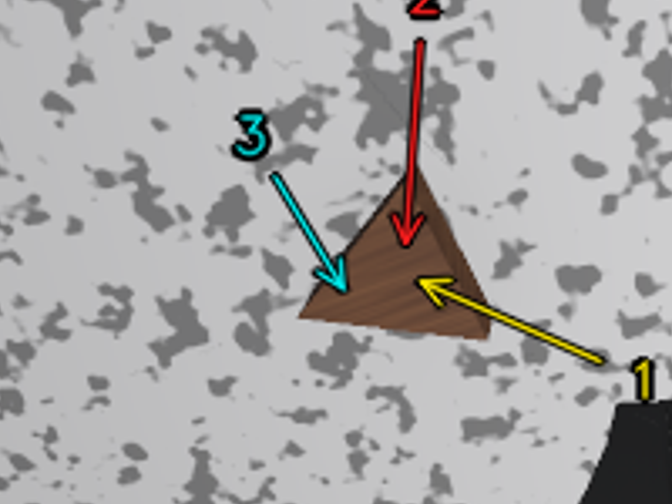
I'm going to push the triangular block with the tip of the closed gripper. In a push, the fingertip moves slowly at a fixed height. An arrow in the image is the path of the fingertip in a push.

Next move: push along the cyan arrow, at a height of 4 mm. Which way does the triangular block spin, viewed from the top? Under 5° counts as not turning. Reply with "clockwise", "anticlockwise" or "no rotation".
anticlockwise
